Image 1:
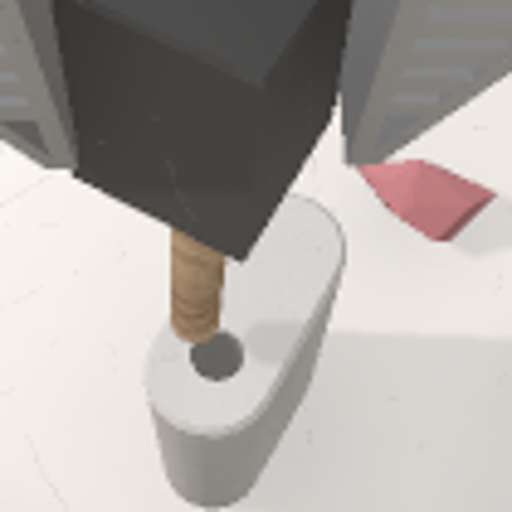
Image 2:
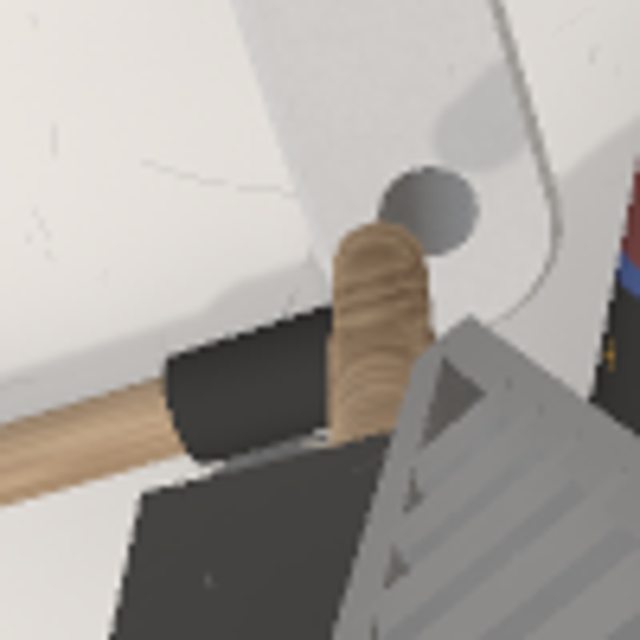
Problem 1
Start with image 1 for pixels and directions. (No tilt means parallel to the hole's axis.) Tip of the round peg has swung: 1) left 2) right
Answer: 1

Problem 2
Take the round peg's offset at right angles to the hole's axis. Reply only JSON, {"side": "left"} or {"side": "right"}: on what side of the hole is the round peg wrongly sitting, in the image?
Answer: {"side": "left"}

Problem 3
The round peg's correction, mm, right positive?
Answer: 2.8 mm

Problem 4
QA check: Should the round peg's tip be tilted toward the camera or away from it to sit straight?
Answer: The tip should be tilted 5° away from the camera.

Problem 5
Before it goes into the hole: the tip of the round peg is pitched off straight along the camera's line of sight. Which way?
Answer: Toward the lens

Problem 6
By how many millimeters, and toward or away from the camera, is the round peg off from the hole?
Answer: 2.4 mm away from the camera.
